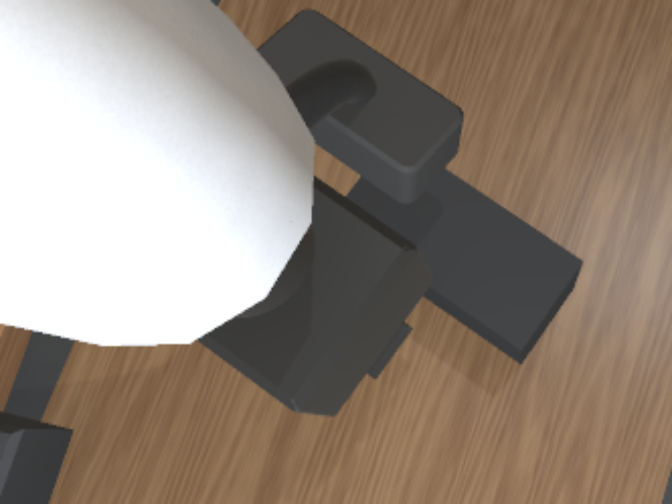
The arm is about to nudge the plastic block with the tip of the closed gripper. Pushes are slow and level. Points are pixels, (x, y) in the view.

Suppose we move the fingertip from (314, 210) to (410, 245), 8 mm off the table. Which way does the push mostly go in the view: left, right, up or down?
right

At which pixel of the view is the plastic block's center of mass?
(461, 255)

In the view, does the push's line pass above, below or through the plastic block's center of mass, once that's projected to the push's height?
Through it

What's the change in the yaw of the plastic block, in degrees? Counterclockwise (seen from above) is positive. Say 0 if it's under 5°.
0
